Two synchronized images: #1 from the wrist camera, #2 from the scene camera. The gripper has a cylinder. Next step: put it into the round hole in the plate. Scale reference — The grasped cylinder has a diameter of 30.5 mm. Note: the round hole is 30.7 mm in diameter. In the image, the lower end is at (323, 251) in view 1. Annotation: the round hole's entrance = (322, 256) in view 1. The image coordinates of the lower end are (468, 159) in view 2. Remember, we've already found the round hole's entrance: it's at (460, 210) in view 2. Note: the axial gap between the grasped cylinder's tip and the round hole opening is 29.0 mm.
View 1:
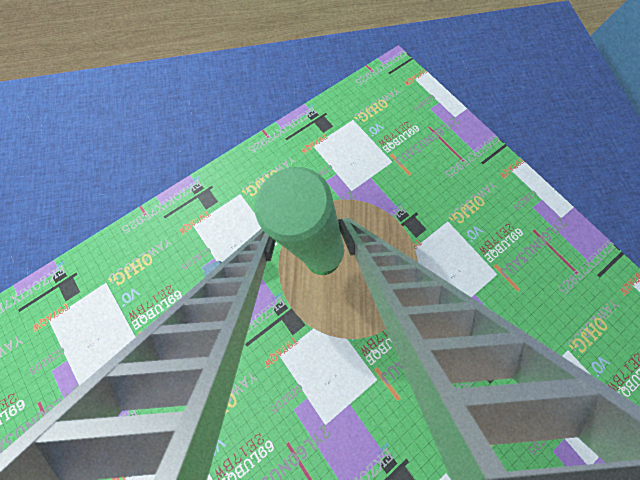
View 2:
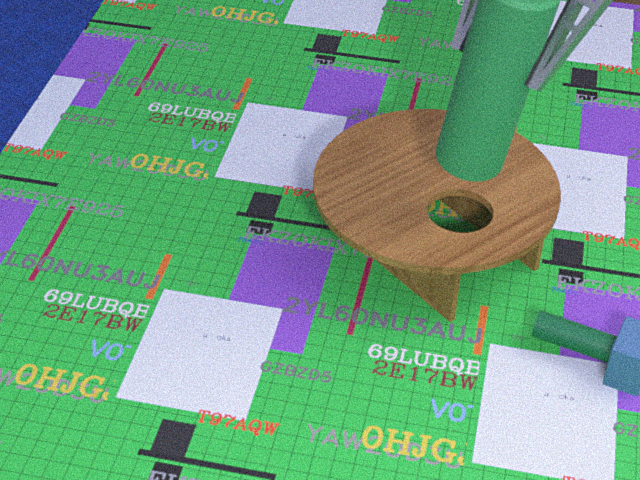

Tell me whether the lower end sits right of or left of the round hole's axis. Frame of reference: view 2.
right

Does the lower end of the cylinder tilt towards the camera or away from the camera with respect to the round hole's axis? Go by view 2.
away

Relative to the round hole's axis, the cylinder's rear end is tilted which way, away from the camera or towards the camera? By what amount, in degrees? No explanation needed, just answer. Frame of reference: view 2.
towards, 5.4 degrees

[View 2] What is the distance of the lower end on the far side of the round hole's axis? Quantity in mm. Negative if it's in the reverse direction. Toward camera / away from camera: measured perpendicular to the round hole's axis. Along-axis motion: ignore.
0.8

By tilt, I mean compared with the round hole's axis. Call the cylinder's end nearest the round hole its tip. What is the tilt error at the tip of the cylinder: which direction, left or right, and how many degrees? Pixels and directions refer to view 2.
Left, 7.4°

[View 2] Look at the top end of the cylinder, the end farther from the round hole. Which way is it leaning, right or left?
Right

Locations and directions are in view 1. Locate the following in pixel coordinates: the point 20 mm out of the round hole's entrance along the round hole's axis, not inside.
(323, 252)

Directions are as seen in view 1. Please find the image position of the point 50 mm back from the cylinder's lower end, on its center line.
(311, 233)

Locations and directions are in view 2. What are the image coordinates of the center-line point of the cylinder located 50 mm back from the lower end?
(495, 74)

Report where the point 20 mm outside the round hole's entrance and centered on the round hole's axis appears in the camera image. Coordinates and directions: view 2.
(464, 176)

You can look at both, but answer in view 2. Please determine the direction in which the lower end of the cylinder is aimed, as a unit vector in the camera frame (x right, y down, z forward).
[-0.13, 0.65, 0.75]

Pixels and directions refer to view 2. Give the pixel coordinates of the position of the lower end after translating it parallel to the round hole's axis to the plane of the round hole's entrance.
(462, 209)

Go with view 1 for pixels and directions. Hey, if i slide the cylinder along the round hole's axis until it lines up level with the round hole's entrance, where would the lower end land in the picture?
(322, 258)

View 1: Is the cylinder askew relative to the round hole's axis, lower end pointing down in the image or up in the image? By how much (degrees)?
up, 0.6 degrees

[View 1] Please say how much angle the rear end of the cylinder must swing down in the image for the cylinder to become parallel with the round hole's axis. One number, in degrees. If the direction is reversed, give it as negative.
-0.6
